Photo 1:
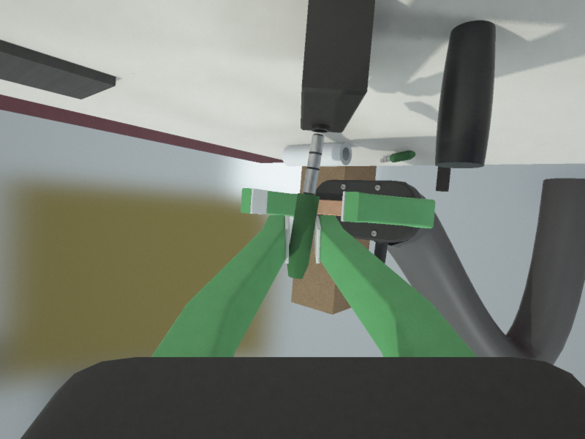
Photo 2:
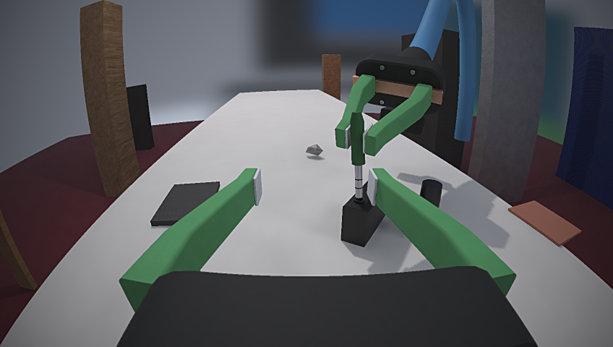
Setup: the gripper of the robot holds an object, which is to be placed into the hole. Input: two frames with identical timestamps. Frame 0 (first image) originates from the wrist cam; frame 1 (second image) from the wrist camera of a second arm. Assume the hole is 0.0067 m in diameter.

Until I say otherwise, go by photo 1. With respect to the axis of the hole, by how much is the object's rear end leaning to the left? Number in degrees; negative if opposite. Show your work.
Leading end at (318, 134)
50 mm back along its center line: (302, 234)
If it were straight, that would be at (310, 235)
The difference has a component of 8.1 px to the left
At about 2.0 px/mm, that's 8.1 / 2.0 = 4.0 mm
Its rear end leans asin(4.0 / 50) = 5° that way, so its leading end points to the right
Answer: 5
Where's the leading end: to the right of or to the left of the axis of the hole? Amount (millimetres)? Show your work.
Leading end at (318, 134), hole at (319, 130)
Gap along the axis ≈ 1.9 mm
Pushed straight in, it lands at (318, 130)
Its miss has a component of 1.1 px to the left
Scale that way ≈ 2.04 px/mm
Offset = 1.1 / 2.04 = 0.5 mm
Answer: Left, 0.5 mm
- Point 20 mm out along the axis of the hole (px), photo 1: (316, 171)
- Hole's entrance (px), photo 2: (359, 199)
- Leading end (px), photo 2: (358, 197)
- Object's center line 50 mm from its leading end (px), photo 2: (357, 139)
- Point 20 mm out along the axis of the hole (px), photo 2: (361, 177)
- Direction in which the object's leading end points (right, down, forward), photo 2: [0.08, 0.94, 0.33]
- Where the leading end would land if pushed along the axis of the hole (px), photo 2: (358, 199)
